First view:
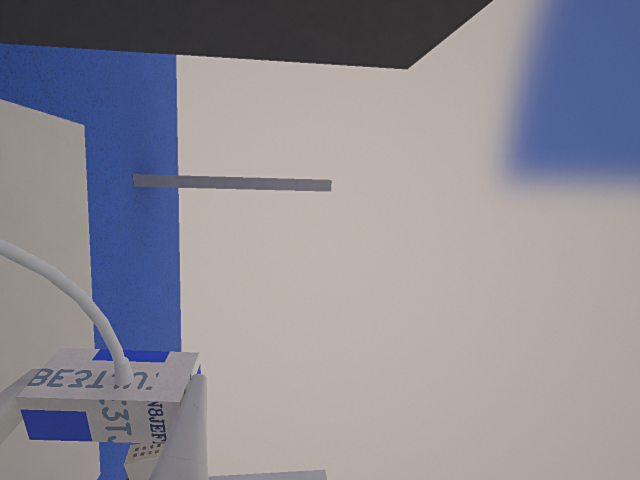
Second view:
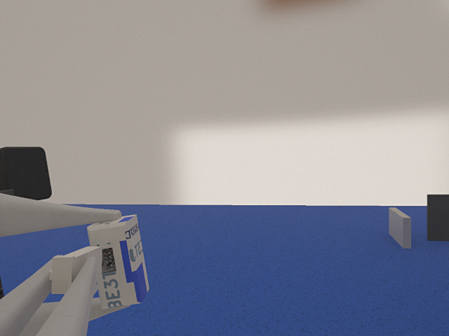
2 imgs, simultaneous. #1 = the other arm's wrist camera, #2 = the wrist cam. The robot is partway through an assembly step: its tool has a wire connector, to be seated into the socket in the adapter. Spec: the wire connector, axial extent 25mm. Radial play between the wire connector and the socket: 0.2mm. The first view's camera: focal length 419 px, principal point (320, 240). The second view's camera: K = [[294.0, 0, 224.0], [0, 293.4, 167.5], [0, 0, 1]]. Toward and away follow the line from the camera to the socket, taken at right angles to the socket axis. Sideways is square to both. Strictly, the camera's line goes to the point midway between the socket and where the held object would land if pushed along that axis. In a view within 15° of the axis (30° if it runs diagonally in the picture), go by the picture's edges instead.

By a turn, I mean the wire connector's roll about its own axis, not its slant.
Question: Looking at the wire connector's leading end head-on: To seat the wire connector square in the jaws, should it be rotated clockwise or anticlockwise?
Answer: anticlockwise
